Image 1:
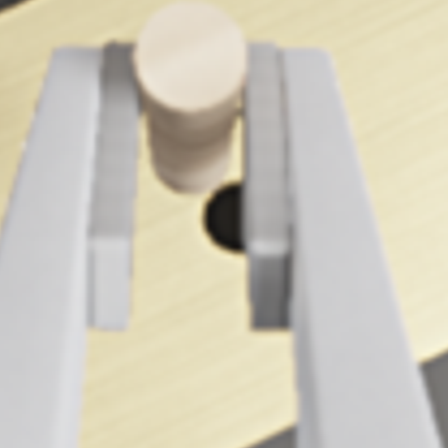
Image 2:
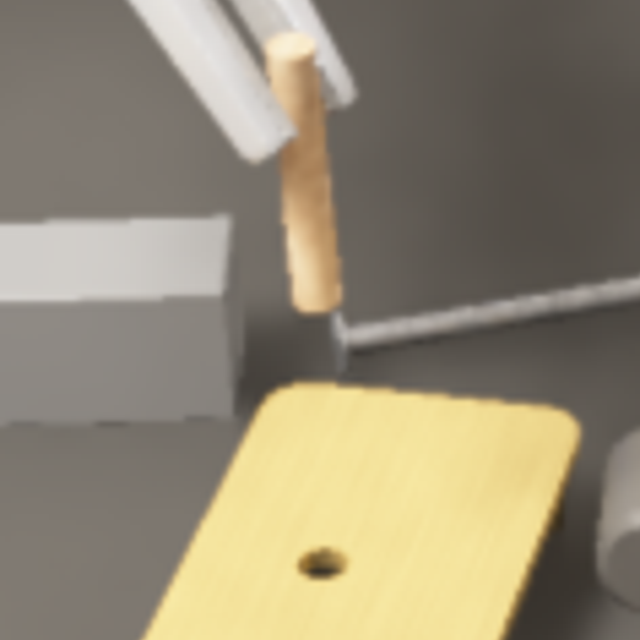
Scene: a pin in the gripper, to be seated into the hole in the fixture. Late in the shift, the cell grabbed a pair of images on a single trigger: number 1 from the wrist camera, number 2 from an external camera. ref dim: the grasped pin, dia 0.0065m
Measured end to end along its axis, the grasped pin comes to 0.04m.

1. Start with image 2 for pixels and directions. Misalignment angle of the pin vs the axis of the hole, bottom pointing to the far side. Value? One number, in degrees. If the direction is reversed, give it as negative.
0.4
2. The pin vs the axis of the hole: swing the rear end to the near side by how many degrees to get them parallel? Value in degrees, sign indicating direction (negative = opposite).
-0.4
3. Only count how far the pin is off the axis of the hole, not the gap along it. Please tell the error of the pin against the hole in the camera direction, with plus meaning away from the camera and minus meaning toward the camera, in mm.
+3.2 mm
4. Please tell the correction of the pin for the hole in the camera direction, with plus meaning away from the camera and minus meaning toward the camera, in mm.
-3.2 mm
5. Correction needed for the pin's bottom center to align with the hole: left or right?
left
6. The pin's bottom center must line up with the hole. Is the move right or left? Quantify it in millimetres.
left, 2.4 mm
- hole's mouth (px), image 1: [238, 216]
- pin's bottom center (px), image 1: [190, 154]
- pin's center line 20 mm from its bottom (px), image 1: [190, 112]
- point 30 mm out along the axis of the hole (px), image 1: [240, 171]
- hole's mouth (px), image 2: [323, 564]
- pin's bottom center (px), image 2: [318, 299]
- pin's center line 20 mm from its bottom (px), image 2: [305, 176]
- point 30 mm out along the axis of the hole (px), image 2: [308, 388]
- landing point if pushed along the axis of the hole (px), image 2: [338, 549]
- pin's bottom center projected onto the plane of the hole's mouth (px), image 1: [198, 221]
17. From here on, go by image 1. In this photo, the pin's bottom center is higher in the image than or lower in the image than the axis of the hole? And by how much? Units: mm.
lower, 0.5 mm
